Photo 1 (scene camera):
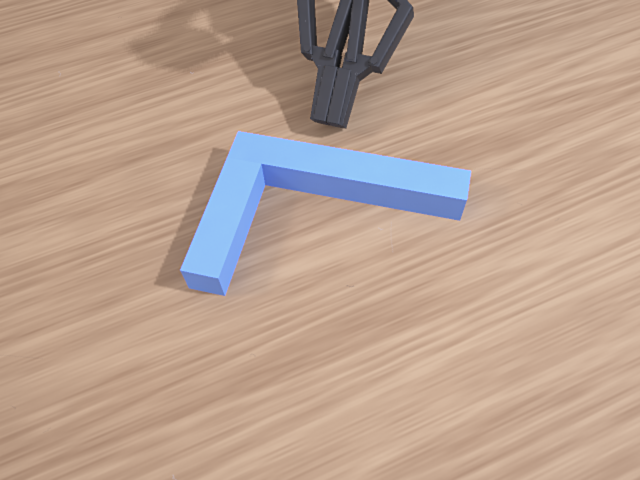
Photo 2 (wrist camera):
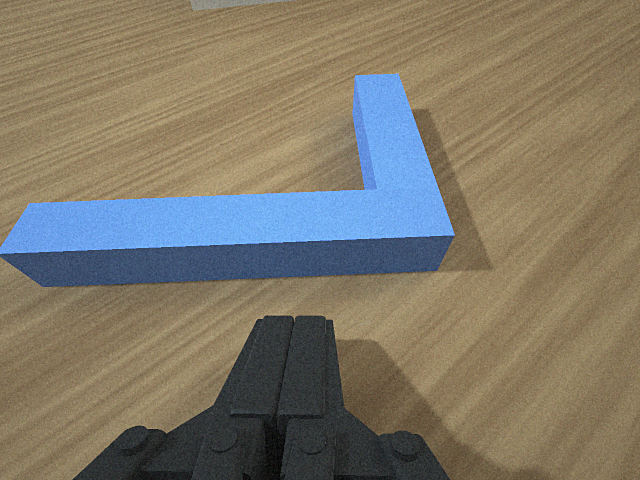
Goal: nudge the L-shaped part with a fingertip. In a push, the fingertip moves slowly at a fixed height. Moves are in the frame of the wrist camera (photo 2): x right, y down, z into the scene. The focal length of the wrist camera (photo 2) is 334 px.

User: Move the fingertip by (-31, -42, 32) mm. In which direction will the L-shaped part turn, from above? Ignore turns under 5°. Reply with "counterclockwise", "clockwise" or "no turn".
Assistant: clockwise
